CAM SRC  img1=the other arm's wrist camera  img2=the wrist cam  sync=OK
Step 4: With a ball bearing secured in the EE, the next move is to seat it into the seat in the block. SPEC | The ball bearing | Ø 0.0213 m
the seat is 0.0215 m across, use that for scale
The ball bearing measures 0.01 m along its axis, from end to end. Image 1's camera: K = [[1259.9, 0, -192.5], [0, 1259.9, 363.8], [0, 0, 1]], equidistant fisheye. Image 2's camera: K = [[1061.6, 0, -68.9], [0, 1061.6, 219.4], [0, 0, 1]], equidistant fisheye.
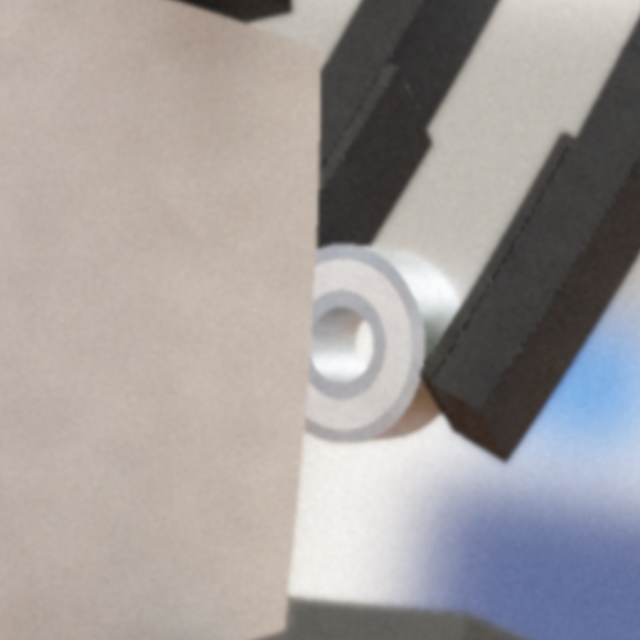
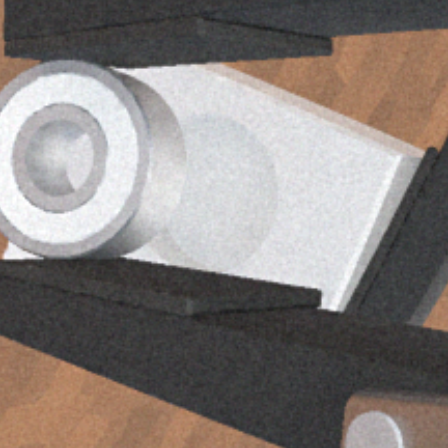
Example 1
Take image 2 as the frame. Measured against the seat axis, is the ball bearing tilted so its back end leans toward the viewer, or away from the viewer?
toward
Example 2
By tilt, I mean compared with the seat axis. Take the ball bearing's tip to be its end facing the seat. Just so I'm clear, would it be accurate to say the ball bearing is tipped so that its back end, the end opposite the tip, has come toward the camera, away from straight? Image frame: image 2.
Yes
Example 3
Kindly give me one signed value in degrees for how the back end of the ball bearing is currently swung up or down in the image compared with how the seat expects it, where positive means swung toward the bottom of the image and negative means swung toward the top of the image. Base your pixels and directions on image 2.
-3.0°
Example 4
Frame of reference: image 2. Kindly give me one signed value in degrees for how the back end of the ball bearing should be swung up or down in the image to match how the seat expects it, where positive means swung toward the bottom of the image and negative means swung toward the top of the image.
+3.0°
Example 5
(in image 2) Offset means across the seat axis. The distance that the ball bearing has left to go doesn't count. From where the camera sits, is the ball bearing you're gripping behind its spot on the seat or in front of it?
Behind
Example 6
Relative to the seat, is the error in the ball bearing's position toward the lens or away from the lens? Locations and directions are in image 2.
Away from the lens
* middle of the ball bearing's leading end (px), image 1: (340, 344)
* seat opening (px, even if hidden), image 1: (173, 313)
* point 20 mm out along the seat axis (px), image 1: (290, 317)
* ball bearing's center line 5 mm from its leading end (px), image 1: (365, 344)
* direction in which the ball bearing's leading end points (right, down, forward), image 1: [-0.85, 0.01, -0.53]
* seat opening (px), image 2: (202, 193)
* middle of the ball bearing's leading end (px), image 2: (98, 165)
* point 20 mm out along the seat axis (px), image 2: (138, 192)
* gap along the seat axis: 27.1 mm
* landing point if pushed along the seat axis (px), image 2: (192, 171)
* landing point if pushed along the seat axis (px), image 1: (189, 343)
